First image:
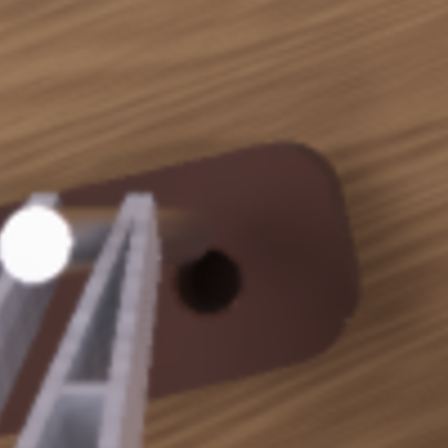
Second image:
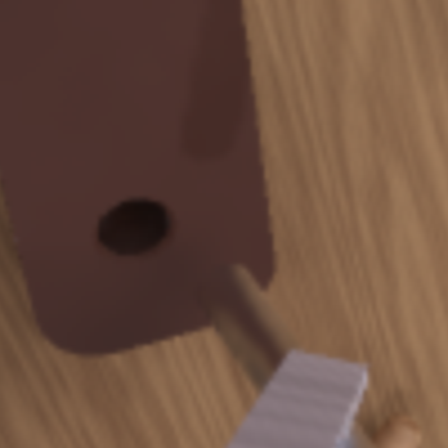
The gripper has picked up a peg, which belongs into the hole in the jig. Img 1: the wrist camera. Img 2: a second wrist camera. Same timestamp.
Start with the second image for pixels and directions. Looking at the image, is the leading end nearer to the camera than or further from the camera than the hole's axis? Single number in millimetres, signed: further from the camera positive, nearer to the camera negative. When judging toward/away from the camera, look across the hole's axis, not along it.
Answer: 2.3

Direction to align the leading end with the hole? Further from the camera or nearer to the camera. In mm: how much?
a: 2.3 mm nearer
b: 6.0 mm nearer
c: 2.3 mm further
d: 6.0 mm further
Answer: a

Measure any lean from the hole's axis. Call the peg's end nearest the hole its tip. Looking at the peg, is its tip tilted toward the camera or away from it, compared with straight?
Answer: away

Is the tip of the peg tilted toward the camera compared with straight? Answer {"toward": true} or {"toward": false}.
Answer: {"toward": false}

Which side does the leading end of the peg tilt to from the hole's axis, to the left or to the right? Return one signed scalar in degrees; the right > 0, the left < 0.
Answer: -6

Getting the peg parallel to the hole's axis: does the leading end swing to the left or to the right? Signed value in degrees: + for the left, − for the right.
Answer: -6
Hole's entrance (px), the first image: [207, 282]
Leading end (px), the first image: [186, 234]
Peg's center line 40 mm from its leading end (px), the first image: [55, 243]
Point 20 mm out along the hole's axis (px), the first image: [178, 301]
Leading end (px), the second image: [224, 288]
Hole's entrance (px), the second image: [135, 230]
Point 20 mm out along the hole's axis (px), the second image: [170, 328]
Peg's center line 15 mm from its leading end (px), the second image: [266, 350]
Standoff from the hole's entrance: 13.9 mm
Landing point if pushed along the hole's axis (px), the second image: [197, 223]
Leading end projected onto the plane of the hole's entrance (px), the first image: [205, 225]
